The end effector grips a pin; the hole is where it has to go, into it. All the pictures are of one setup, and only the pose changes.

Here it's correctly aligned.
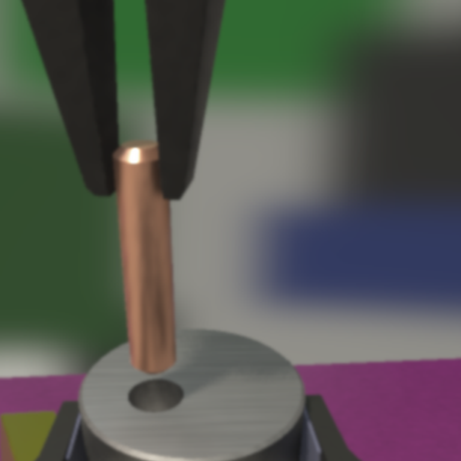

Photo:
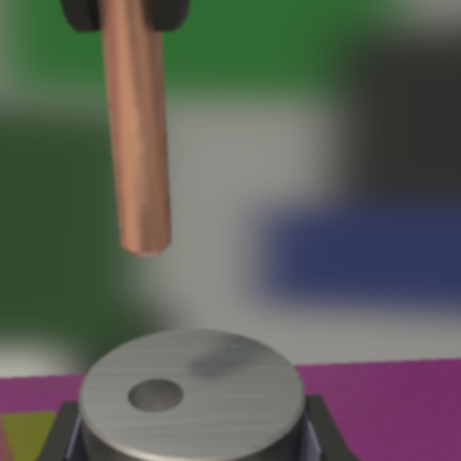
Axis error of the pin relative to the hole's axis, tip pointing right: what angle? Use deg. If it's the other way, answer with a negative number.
0

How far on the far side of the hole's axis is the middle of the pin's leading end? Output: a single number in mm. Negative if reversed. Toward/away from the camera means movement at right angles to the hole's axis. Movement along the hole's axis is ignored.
0

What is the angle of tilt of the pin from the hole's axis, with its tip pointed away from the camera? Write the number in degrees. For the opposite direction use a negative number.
0
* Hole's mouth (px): [155, 395]
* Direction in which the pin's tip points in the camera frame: [0.03, 0.85, 0.53]
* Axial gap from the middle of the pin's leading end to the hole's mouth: 27 mm

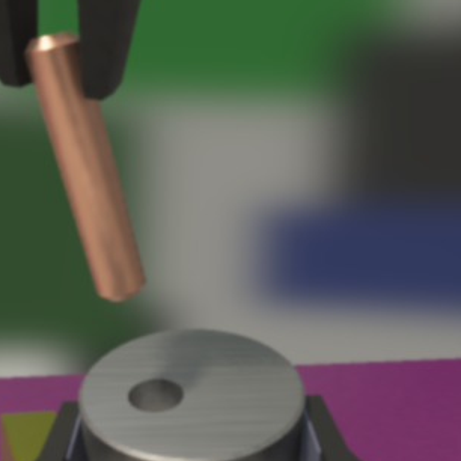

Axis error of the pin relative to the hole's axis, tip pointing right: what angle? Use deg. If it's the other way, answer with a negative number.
10

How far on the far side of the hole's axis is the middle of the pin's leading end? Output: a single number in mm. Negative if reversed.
-1

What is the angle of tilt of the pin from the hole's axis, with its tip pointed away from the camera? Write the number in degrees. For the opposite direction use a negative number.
-4
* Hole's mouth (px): [155, 395]
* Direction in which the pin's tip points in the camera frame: [0.21, 0.86, 0.46]
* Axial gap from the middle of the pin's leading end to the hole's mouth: 21 mm

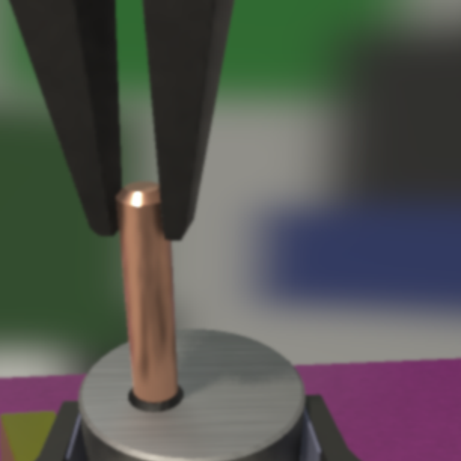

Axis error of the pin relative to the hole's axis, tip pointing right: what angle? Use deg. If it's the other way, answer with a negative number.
0

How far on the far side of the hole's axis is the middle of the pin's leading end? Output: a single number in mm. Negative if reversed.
0

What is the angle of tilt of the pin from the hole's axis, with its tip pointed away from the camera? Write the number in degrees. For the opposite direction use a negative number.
0
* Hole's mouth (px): [155, 395]
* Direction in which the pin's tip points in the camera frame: [0.03, 0.85, 0.53]
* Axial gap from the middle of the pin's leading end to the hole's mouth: 0 mm

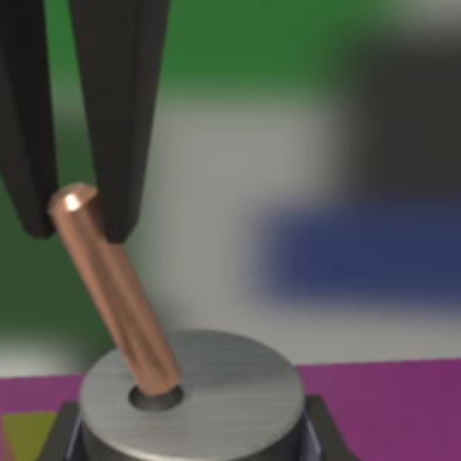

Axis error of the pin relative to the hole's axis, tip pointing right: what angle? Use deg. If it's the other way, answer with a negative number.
19

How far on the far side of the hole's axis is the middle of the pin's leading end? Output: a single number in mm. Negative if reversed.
-1

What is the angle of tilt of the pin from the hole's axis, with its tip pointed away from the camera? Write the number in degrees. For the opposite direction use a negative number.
2
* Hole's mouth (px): [155, 395]
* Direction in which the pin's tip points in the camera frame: [0.34, 0.77, 0.54]
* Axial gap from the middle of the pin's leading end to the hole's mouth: 3 mm

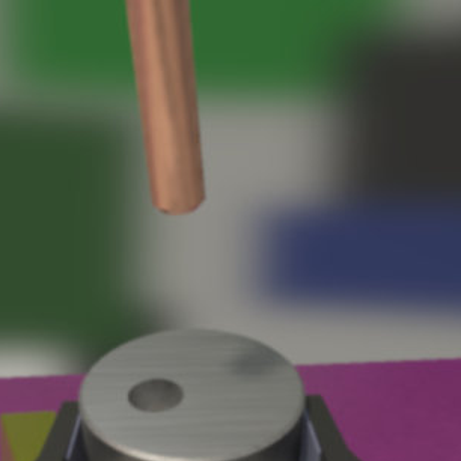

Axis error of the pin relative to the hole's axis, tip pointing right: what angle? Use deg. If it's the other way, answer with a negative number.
4

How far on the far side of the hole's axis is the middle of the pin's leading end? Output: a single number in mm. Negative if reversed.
-1

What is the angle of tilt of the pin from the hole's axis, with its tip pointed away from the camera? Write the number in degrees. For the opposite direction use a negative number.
-1
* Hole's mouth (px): [155, 395]
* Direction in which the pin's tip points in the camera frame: [0.10, 0.85, 0.52]
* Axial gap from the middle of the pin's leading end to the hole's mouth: 34 mm
